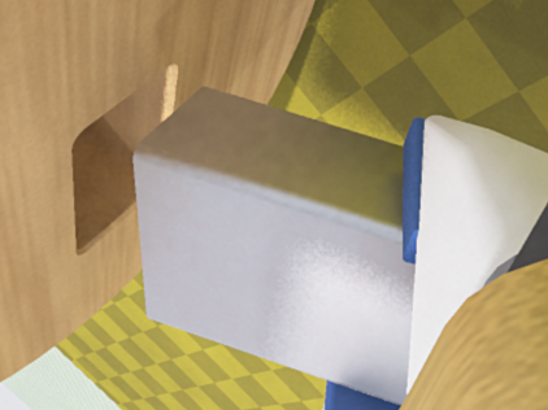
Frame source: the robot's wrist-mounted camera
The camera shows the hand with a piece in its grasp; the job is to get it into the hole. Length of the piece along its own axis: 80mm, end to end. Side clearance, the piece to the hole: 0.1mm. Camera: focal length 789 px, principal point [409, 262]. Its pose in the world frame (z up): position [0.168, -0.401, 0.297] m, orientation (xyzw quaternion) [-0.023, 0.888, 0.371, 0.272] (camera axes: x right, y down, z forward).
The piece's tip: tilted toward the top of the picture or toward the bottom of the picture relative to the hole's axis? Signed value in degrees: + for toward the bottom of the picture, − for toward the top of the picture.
18

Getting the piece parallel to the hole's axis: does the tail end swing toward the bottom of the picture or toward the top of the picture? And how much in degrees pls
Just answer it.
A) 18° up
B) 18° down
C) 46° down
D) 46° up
B

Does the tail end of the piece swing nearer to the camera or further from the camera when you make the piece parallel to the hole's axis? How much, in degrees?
8° further

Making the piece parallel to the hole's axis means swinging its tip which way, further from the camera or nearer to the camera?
Nearer

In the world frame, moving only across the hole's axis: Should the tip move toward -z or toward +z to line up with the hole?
-z

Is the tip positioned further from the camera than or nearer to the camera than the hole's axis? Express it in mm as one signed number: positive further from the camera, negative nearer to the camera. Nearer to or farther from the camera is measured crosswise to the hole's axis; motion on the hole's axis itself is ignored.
-7

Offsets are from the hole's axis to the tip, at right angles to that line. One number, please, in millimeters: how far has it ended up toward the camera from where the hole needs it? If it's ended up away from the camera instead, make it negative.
+7 mm

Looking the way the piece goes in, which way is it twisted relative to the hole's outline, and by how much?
Clockwise, 12°

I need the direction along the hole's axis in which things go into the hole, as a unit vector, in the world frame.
[0.84, -0.54, 0.00]

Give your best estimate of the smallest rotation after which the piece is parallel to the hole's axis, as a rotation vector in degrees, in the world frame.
[6, 10, -15]

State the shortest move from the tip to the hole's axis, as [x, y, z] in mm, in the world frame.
[3.1, 4.9, -3.4]

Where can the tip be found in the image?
[176, 205]

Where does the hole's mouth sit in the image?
[125, 165]

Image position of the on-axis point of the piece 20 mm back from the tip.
[295, 244]

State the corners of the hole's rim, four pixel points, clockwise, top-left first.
[75, 138], [176, 63], [161, 184], [79, 255]

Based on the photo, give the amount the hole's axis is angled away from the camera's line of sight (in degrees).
68

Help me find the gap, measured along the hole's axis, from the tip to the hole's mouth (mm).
13

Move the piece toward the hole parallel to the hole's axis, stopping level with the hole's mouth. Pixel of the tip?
[110, 156]
